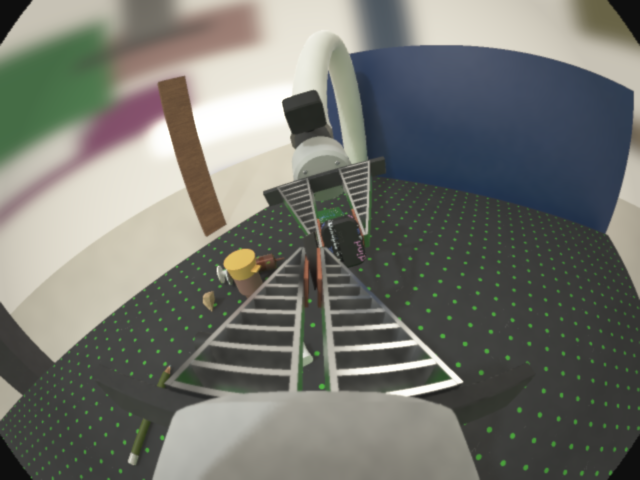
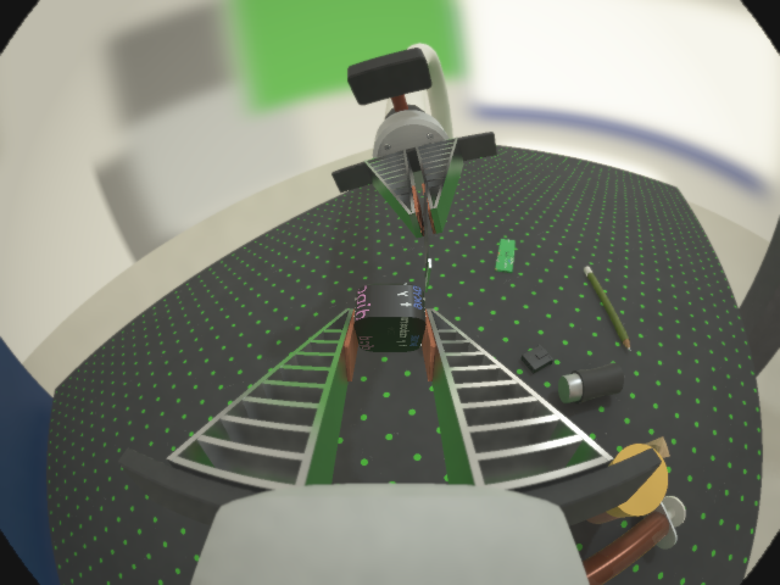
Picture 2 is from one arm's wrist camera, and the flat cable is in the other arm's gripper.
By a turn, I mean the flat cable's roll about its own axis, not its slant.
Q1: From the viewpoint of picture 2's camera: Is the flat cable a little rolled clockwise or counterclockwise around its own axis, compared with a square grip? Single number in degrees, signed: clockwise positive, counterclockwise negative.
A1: 13

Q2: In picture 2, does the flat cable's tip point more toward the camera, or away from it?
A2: toward

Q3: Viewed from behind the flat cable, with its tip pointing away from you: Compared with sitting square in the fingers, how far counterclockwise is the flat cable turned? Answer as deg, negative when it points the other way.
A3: 13

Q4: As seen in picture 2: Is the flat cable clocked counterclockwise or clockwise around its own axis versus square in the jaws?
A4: clockwise
